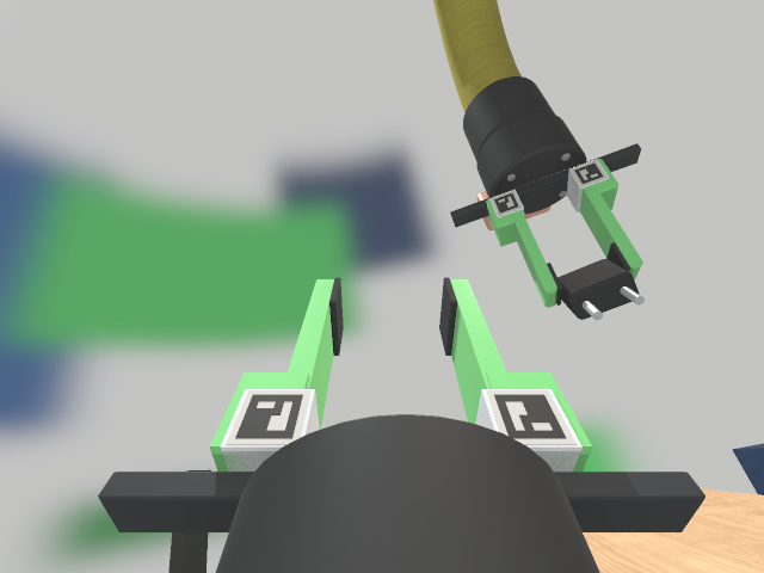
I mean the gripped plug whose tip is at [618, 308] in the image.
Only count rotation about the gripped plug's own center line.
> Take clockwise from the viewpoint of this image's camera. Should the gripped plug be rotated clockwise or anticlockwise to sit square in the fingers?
Clockwise
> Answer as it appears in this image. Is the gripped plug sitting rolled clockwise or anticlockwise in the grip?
Anticlockwise
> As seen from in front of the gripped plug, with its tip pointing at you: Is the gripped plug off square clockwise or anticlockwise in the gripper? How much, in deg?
Anticlockwise, 6 degrees
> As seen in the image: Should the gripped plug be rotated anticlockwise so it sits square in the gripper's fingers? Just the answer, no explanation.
No
